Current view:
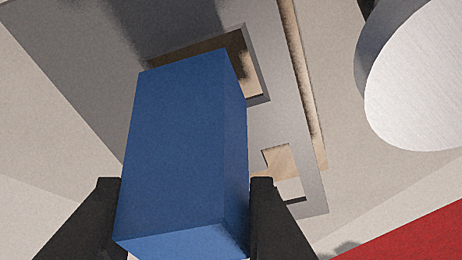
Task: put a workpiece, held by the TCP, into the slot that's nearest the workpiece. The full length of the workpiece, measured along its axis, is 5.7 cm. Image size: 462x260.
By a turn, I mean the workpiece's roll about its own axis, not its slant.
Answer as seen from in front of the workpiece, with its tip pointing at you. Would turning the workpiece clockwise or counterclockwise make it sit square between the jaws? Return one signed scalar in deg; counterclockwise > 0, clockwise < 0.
18.5
